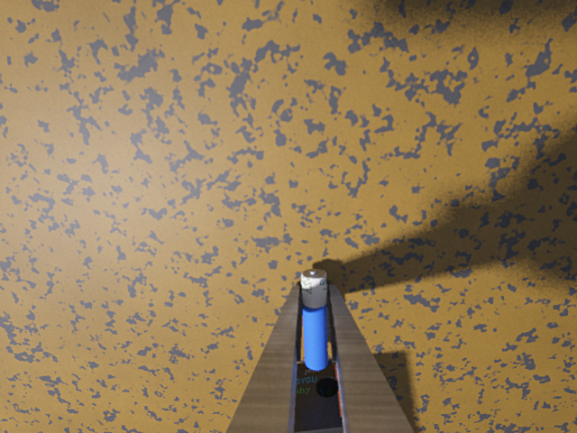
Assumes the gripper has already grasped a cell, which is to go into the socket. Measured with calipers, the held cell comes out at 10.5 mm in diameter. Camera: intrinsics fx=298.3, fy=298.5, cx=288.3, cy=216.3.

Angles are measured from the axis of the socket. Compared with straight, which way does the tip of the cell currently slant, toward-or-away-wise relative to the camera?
Toward the camera
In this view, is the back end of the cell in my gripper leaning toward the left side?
No
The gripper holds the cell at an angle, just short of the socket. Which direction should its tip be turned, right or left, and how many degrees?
Right, 11 degrees
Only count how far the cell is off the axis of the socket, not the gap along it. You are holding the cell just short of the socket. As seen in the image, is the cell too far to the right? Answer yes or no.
No
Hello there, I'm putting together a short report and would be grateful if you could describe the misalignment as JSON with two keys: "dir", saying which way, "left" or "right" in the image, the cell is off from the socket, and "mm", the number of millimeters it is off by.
{"dir": "left", "mm": 2.0}
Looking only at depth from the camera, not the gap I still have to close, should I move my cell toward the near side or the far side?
Toward the near side.
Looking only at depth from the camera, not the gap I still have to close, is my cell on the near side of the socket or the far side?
It's on the far side.
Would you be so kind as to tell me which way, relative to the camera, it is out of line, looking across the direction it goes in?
Away from the camera
